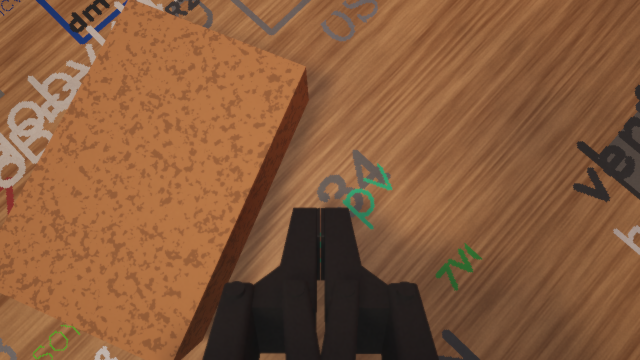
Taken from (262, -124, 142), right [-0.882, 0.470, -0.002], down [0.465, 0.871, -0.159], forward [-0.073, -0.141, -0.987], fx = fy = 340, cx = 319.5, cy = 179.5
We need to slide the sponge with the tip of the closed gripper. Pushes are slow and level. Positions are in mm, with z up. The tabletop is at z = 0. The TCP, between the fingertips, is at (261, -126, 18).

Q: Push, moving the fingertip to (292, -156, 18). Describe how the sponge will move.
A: It slides along with almost no turn.
